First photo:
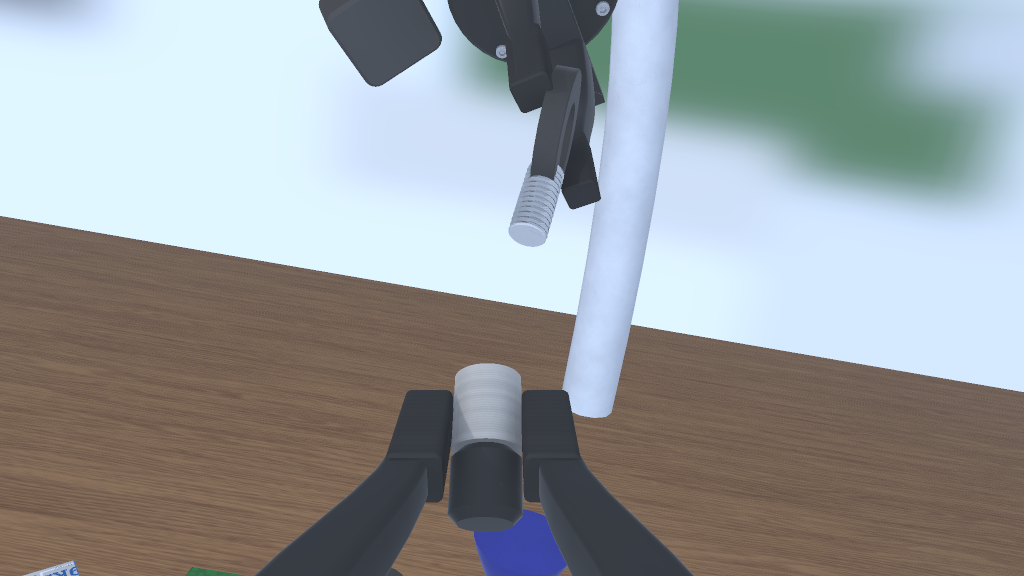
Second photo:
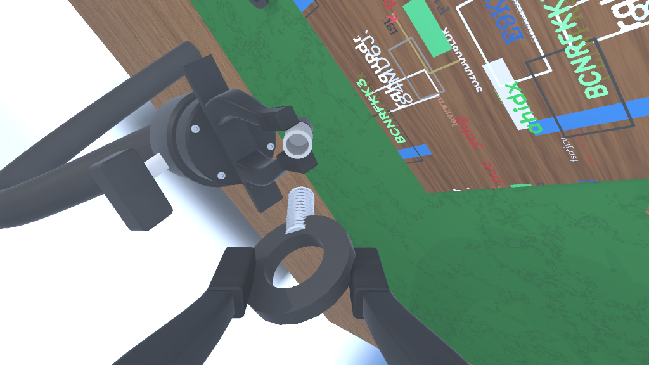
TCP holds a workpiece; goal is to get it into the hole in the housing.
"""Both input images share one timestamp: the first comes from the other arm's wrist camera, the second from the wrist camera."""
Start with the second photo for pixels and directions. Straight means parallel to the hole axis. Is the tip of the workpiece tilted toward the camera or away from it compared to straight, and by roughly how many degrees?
Toward the camera, 16°
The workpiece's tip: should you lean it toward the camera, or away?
away
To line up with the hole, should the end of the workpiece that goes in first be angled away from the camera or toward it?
away
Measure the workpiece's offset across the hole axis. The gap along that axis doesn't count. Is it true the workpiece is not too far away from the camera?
No
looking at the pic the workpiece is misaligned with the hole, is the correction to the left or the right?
to the left
